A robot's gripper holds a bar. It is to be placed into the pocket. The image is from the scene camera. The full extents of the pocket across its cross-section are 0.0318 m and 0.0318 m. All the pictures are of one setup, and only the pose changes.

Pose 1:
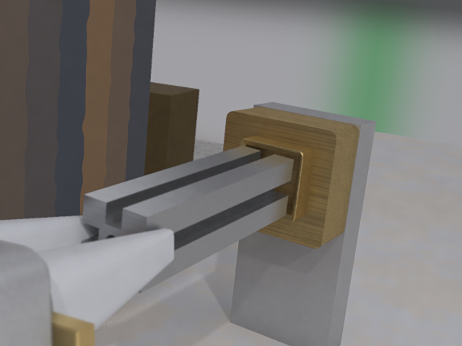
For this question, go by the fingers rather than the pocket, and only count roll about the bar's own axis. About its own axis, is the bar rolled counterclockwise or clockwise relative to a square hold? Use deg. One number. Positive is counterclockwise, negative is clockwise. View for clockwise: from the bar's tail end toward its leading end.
-9
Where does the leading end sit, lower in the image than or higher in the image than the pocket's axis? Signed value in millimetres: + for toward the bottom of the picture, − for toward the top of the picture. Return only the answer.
-0.3
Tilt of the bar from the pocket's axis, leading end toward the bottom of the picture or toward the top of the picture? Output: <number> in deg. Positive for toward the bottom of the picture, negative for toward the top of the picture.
-2
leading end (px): (263, 180)

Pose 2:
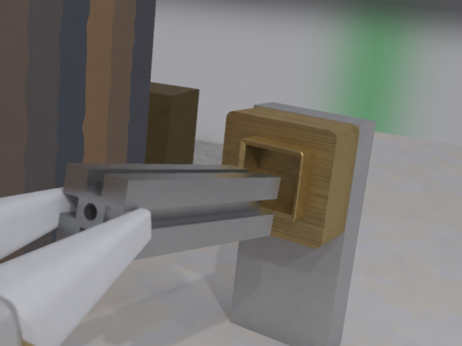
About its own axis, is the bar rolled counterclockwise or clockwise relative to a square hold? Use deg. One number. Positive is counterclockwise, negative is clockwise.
0
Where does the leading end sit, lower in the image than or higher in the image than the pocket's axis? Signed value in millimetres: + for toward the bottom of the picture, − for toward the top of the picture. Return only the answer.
6.6
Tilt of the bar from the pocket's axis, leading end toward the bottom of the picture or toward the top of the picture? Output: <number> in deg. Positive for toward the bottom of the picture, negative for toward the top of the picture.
8
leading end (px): (249, 199)

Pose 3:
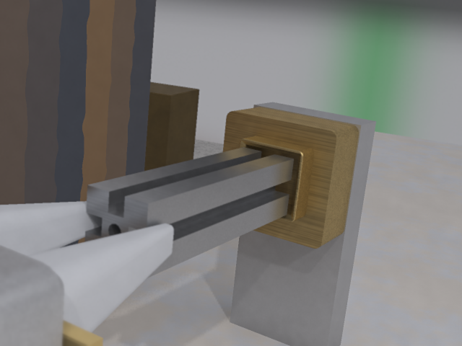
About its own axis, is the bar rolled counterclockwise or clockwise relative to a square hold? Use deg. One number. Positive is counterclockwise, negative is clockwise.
0
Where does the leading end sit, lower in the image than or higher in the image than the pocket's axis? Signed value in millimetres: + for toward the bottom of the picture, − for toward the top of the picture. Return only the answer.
0.0
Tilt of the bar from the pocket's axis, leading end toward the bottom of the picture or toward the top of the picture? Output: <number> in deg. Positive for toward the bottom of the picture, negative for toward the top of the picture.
0
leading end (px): (264, 180)

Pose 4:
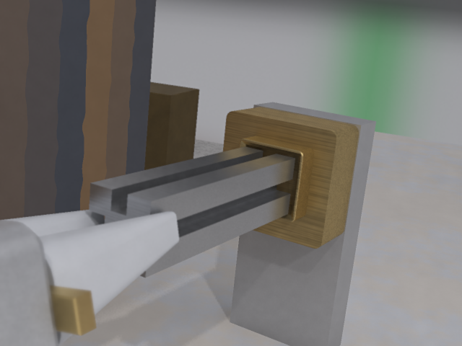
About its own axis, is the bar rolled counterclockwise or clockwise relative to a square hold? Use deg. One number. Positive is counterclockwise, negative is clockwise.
-13
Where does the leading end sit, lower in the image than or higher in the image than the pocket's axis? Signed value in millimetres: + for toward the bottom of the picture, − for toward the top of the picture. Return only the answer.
-0.1
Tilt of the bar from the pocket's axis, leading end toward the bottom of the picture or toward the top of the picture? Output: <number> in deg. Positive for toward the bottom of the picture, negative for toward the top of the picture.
0
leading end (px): (266, 179)

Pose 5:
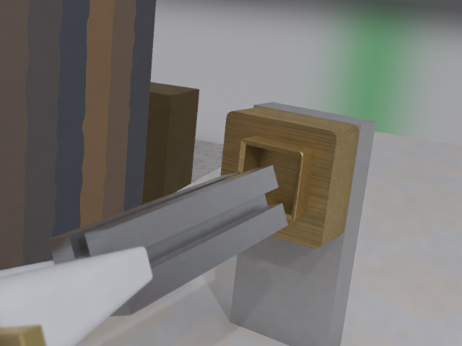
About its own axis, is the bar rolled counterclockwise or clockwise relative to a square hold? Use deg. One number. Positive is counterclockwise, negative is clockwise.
0
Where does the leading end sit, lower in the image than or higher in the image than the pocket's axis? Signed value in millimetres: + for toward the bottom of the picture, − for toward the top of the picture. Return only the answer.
7.3
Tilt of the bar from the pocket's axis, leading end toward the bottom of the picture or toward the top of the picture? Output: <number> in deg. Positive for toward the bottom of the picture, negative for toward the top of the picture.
-2
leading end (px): (254, 199)
